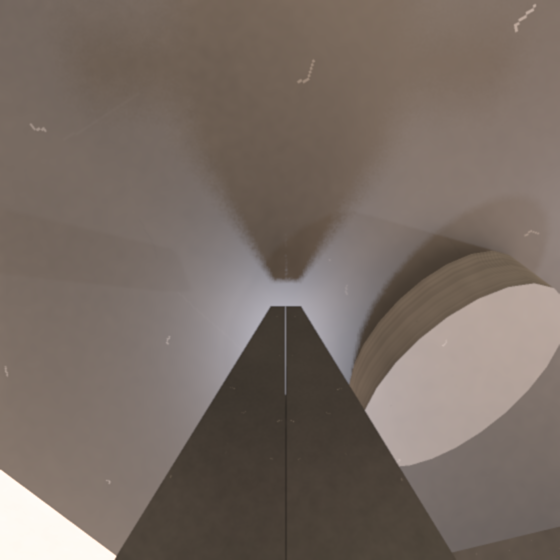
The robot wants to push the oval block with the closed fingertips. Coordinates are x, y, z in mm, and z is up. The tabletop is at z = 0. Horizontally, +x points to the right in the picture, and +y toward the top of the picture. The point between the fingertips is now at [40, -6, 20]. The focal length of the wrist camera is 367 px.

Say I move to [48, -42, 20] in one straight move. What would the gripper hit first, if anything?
Nothing

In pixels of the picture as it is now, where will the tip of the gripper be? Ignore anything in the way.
[302, 393]
